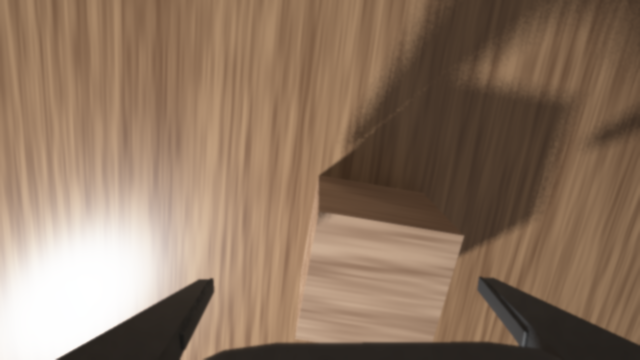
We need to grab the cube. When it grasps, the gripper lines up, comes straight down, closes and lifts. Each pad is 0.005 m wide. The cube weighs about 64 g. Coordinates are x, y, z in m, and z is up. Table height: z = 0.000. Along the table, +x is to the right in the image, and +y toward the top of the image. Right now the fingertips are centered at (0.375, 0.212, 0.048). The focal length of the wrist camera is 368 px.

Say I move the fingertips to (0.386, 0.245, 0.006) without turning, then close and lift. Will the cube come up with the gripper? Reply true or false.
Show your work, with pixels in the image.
Open fingertips: (262, 159) and (470, 159)
Their height above the table: 0.006 m
Way in: clear.
Between the pads: nothing. They close 0.006 m to the side of it.
Answer: false
